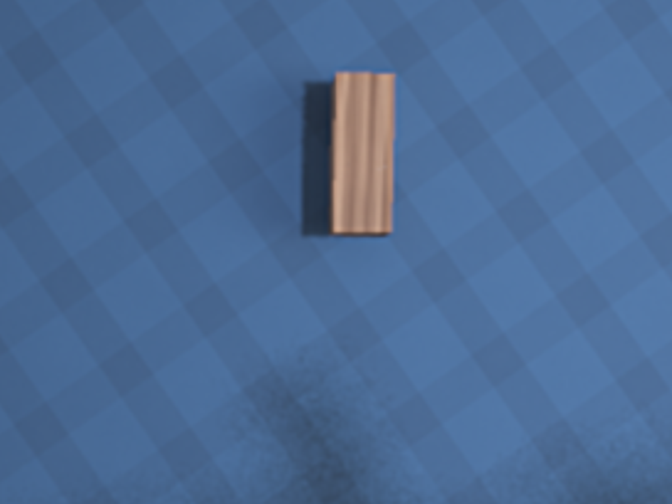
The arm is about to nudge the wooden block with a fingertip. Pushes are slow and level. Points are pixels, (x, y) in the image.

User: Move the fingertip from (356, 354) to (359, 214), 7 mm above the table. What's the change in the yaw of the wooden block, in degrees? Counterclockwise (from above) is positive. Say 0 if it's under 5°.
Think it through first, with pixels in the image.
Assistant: In the image, it goes mostly up.
The center of mass is at (360, 156).
The push's line passes through the center of mass.
Pushing up, through the center of mass, slides it with almost no turn.
Answer: 0
